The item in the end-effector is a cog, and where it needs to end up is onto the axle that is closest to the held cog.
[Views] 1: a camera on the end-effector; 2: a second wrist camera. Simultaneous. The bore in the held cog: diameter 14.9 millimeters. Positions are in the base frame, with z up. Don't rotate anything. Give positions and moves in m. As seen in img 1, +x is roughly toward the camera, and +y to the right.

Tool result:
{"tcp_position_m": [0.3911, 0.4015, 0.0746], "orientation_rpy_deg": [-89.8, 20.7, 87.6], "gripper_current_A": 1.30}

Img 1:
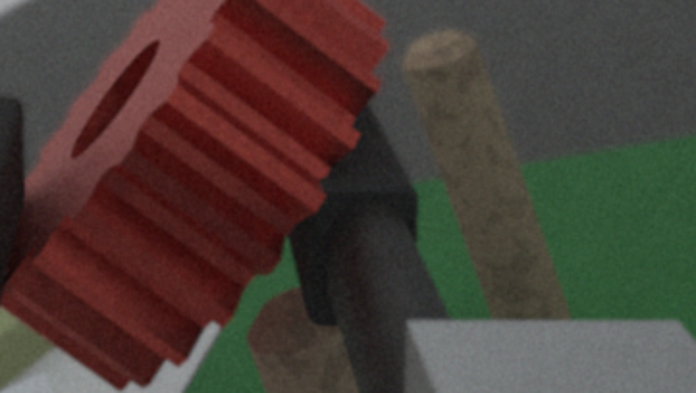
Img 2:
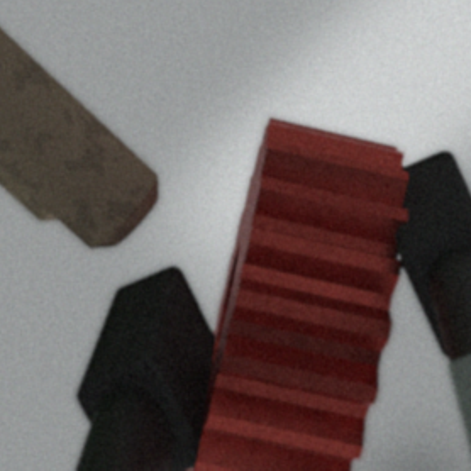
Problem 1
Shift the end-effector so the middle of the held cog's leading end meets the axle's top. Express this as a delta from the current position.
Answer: [-0.0015, 0.0009, -0.0146]
